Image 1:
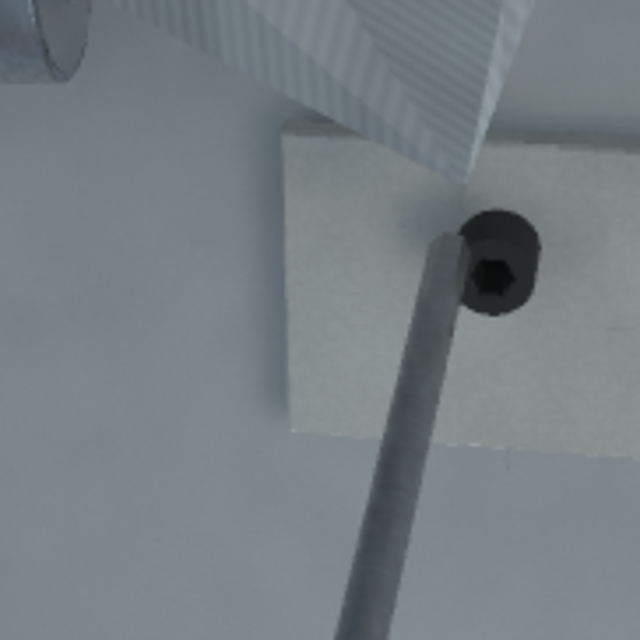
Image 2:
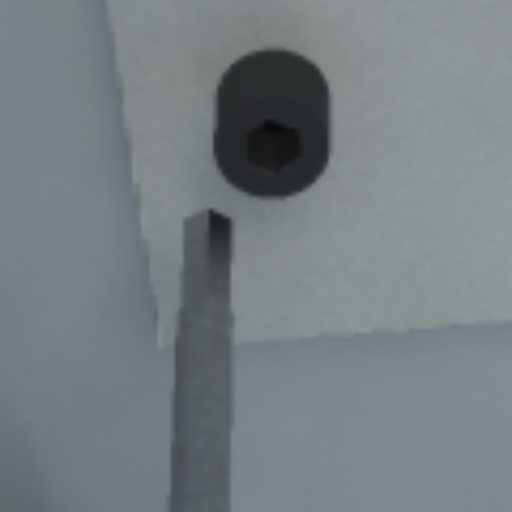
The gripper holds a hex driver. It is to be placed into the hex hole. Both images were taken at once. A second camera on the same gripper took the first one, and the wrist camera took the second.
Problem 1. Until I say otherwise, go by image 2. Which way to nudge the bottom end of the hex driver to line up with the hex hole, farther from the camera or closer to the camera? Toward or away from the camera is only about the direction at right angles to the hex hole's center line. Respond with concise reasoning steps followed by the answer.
Image 2: leading end at (208, 229), hex hole at (272, 148)
Image 1: leading end at (450, 248), hex hole at (492, 278)
Let g be the gap along the axis, d the offset away from image 2's camera, and s the offset to the right in image 2
s ≈ -4.4 mm
In image 2 it looks 5.5 mm out along the axis: 0.57 g + 0.82 d + 0.02 s = 5.5
In image 1 it looks -4.4 mm across the axis (right is positive): -1.0 d = -4.4
Solving: g = 3.5 mm, d = 4.4 mm
Final answer: Closer
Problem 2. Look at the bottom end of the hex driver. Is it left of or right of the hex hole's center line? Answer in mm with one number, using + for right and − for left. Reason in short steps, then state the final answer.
Leading end at (208, 229), hex hole at (272, 148)
Gap along the axis ≈ 3.5 mm
Pushed straight in, it lands at (209, 199)
Its miss has a component of 61.6 px left
Scale that way ≈ 13.85 px/mm
Offset = 61.6 / 13.85 = 4.4 mm
Final answer: -4.4
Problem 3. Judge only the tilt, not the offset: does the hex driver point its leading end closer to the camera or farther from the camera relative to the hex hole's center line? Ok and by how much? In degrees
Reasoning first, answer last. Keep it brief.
If it were straight, the hex driver would be seen about 36° from end-on
It's seen about 36° from end-on
Its back end leans 36 - 36 = 0°
Final answer: 0°
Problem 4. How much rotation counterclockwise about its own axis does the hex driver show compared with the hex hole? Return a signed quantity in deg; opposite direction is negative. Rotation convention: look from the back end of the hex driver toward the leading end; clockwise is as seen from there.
-8
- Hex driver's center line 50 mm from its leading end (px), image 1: (375, 577)
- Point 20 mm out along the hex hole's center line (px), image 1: (469, 393)
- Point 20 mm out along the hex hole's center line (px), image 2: (269, 327)
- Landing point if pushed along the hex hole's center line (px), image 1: (454, 230)
